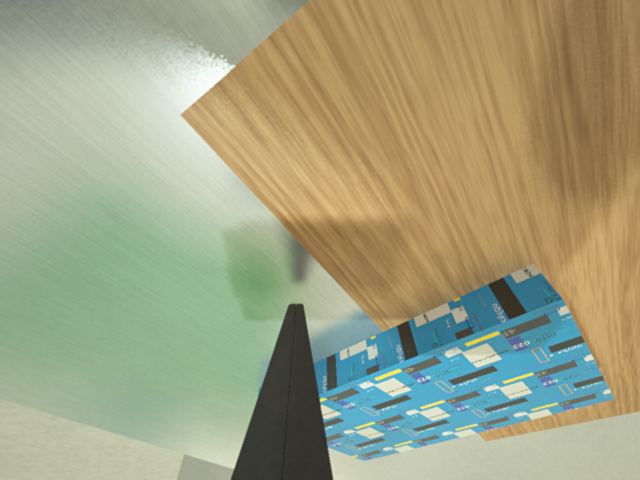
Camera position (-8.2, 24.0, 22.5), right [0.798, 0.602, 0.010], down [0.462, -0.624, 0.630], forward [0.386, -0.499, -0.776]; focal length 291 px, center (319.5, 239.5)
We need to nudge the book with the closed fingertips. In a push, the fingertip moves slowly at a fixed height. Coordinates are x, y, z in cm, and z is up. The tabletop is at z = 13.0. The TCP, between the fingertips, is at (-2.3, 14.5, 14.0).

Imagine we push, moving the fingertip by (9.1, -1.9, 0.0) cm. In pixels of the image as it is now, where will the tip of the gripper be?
(400, 380)

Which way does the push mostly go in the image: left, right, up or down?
right

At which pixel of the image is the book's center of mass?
(422, 393)

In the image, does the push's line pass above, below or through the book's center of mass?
Through it

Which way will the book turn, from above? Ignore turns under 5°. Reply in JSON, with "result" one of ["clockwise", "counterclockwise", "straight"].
{"result": "straight"}
